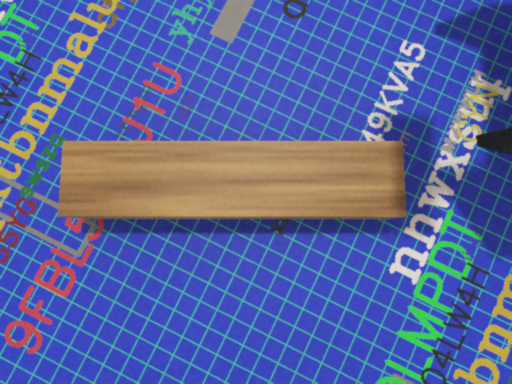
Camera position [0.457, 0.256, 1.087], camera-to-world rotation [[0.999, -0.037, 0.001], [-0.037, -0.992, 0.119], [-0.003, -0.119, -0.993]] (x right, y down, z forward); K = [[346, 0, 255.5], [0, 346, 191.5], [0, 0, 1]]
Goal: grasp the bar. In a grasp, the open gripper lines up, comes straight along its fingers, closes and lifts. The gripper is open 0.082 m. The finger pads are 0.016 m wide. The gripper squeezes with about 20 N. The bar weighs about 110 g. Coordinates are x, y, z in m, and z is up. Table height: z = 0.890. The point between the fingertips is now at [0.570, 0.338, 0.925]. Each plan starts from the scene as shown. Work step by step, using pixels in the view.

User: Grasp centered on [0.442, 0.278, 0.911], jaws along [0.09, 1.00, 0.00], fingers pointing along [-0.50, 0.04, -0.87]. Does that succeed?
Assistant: Open fingertips: [222, 271] and [231, 112]
Their height above the table: 0.021 m
Way in: clear.
The fingers overlap it by 0.014 m from their tips.
Width at the pads: 0.038 m
Once gripped, the pads press on it head-on.
Weight: about 110 g
Center of mass: [234, 182]
The pads can hold that.
Answer: Yes.

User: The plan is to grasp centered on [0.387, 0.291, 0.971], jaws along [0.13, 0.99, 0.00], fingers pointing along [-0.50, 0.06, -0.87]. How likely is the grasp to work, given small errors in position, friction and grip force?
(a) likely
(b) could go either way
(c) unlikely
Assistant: Open fingertips: [32, 256] and [71, 26]
Their height above the table: 0.081 m
Way in: clear.
Between the pads: nothing. They close 0.055 m short of it.
Answer: c

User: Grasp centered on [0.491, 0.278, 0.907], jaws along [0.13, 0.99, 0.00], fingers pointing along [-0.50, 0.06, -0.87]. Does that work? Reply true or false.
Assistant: Open fingertips: [316, 267] and [327, 113]
Their height above the table: 0.017 m
Way in: clear.
The fingers overlap it by 0.018 m from their tips.
Width at the pads: 0.038 m
Once gripped, the pads press on it head-on.
Weight: about 110 g
Center of mass: [234, 182]
The pads can hold that.
Answer: true

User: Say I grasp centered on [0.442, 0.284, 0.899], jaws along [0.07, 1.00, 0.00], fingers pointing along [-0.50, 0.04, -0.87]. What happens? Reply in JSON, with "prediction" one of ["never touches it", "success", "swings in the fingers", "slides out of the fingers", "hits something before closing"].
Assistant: Open fingertips: [225, 259] and [232, 111]
Their height above the table: 0.009 m
Way in: clear.
The fingers overlap it by 0.027 m from their tips.
Width at the pads: 0.037 m
Once gripped, the pads press on it head-on.
Weight: about 110 g
Center of mass: [234, 182]
The pads can hold that.
Answer: {"prediction": "success"}

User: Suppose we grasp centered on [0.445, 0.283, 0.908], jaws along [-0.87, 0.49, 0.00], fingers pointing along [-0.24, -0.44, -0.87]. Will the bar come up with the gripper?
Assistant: Open fingertips: [164, 146] and [302, 216]
Their height above the table: 0.018 m
Way in: a finger hits the bar at [321, 190].
Answer: No.
